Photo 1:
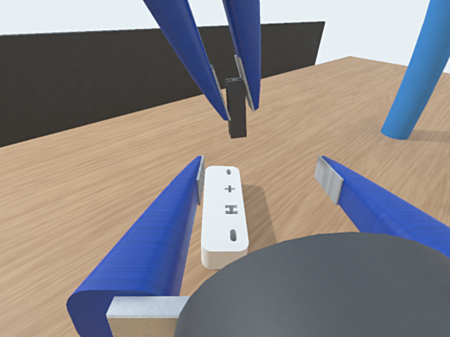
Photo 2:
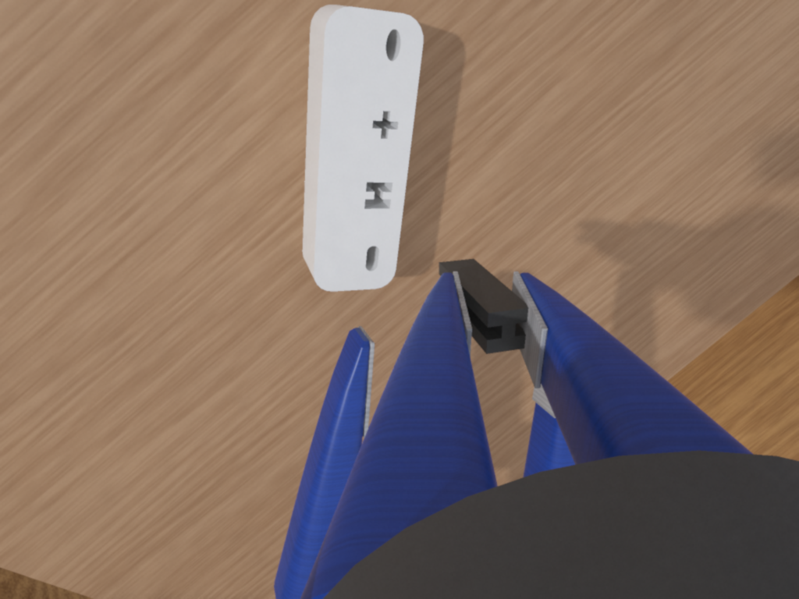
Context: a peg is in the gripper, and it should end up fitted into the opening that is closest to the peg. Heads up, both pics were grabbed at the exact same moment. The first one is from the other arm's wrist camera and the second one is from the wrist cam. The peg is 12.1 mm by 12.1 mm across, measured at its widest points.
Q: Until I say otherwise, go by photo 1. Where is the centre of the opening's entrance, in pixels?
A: (231, 209)

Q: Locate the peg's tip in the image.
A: (237, 135)

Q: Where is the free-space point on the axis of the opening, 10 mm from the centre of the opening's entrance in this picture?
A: (232, 202)

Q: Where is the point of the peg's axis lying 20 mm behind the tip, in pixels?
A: (236, 110)

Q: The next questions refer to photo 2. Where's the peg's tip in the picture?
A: (456, 277)

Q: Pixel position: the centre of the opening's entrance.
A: (378, 195)

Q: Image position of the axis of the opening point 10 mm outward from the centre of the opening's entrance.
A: (385, 202)

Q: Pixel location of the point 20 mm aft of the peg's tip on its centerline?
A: (478, 300)

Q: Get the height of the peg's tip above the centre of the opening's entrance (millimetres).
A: 84.0

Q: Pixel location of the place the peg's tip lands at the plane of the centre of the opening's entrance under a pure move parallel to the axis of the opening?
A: (378, 198)

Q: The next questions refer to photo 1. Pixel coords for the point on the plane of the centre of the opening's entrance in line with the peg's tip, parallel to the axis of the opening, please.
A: (231, 210)

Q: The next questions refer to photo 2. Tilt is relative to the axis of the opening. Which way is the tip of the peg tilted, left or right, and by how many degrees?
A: Right, 6 degrees

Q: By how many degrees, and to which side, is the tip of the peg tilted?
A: 6° to the right

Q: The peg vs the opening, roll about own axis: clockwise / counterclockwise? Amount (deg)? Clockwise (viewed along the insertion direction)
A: 6° counterclockwise

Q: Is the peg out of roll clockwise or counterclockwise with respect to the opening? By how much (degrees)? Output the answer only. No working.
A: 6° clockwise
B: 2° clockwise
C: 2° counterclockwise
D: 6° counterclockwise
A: D

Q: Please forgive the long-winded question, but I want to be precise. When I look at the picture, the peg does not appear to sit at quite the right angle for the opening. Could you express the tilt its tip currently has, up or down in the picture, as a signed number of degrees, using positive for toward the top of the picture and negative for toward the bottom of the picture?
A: -7°

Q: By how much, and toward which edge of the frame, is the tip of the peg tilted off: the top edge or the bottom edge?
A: 7° toward the bottom edge

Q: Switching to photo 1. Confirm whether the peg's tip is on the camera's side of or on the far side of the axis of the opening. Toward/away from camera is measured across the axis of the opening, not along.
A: camera's side

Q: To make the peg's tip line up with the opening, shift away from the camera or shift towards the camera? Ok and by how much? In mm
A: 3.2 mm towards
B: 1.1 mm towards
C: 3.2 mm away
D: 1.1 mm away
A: D

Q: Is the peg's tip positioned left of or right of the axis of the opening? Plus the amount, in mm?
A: 0.1 mm right

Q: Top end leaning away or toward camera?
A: away

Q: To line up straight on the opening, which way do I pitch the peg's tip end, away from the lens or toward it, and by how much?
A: Away from the lens, 5°
